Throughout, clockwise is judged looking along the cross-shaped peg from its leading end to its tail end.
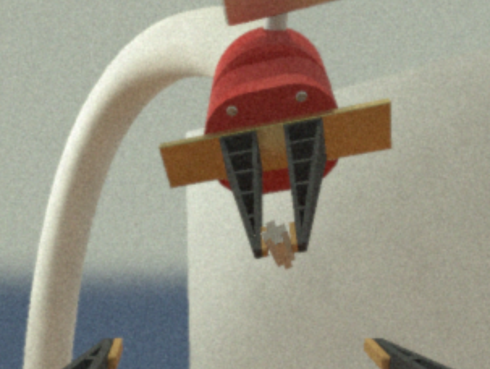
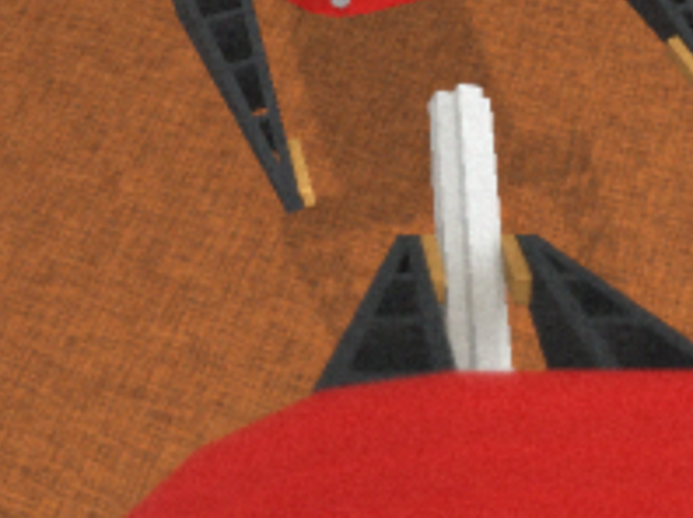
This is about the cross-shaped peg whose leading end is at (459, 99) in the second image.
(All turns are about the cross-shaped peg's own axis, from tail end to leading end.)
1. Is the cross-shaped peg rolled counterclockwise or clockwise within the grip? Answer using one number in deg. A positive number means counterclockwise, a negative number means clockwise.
17

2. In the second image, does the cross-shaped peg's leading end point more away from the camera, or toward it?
Away

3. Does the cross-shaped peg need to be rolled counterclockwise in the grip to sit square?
No
